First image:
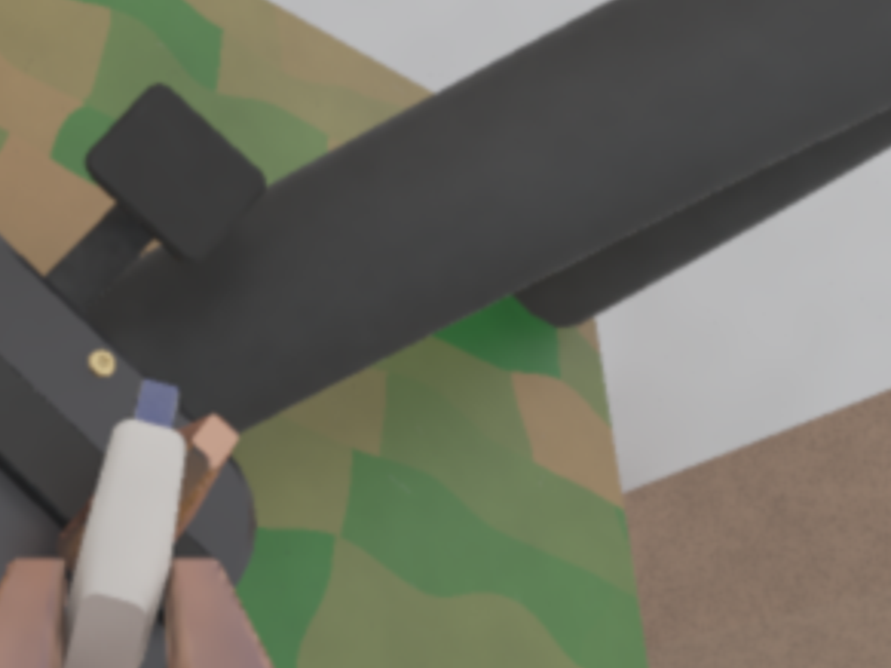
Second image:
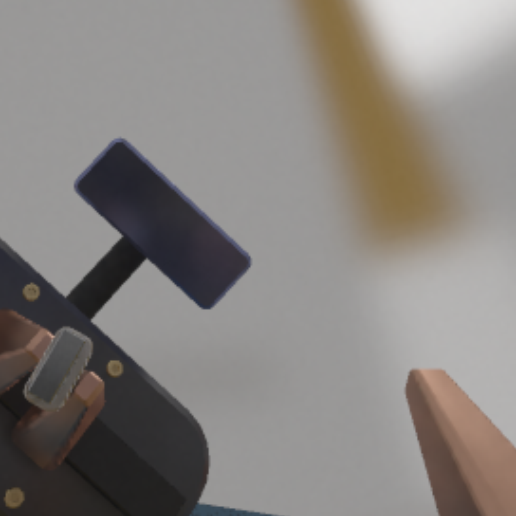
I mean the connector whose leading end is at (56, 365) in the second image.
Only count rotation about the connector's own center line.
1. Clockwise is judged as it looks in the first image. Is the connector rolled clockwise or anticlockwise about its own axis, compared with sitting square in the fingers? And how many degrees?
Clockwise, 12.1°

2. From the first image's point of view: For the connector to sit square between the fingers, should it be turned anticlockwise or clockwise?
Anticlockwise

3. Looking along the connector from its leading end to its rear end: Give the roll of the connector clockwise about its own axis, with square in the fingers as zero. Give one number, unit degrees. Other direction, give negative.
-12.1

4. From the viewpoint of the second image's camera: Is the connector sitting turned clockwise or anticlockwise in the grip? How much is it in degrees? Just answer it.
Anticlockwise, 12.1°

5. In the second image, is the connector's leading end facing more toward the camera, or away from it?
Toward
